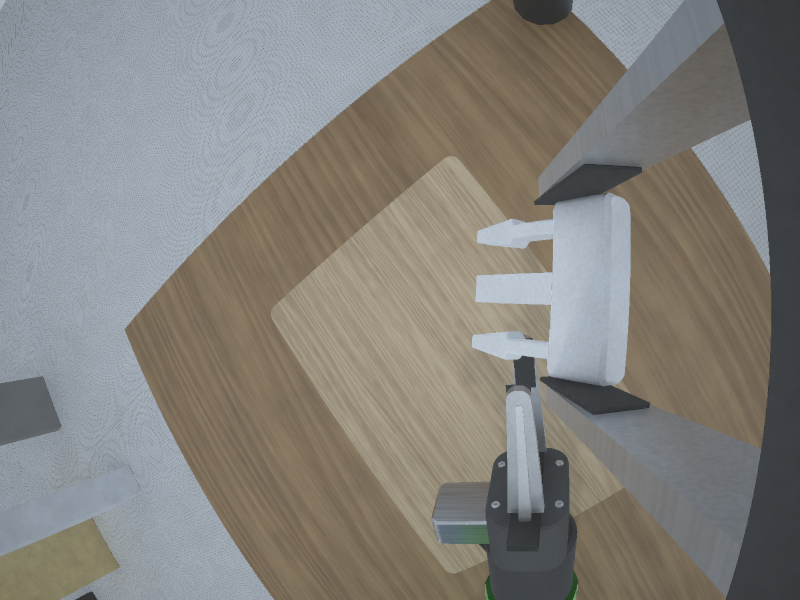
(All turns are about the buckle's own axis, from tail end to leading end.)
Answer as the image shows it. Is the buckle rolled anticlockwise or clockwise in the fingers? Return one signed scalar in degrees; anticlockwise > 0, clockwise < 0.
-5
